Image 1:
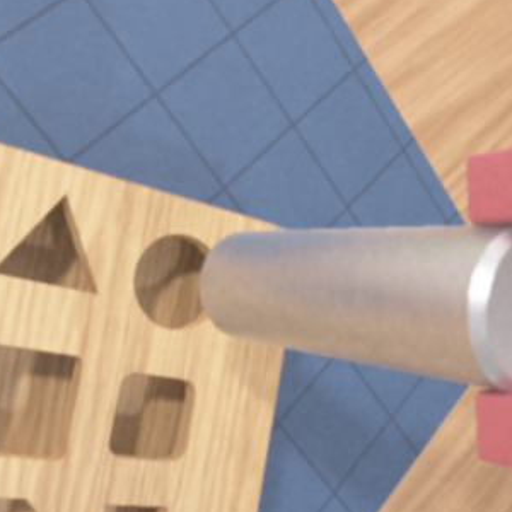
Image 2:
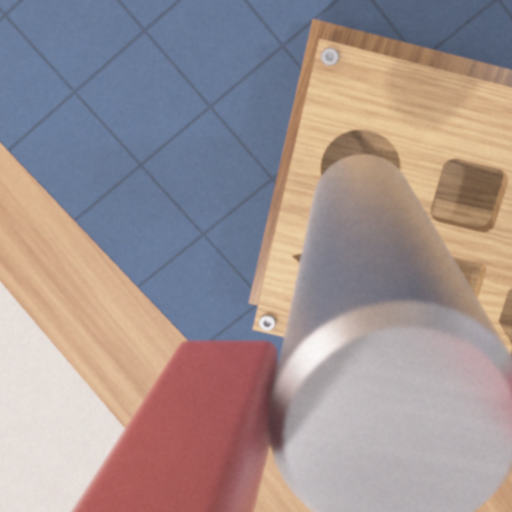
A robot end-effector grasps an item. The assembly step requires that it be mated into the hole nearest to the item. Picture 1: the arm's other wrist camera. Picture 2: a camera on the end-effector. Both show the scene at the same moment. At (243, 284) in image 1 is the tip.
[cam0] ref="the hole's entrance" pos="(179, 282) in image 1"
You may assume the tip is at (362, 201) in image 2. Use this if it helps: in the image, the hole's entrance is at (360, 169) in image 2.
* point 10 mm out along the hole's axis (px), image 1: (193, 281)
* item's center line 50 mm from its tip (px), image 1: (358, 294)
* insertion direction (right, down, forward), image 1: [-0.57, 0.02, 0.82]
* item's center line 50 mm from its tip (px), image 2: (373, 265)
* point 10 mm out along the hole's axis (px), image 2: (360, 175)
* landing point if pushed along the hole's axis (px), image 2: (363, 170)
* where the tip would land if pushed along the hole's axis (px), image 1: (178, 285)
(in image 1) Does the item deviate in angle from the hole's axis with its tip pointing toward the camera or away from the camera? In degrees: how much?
toward, 1.3 degrees
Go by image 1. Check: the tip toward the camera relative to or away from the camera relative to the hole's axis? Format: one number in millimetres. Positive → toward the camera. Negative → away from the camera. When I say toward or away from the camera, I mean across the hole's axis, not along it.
0
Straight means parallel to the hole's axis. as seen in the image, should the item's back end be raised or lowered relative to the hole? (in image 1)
it should be raised.
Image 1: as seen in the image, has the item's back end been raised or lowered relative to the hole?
it's been lowered.
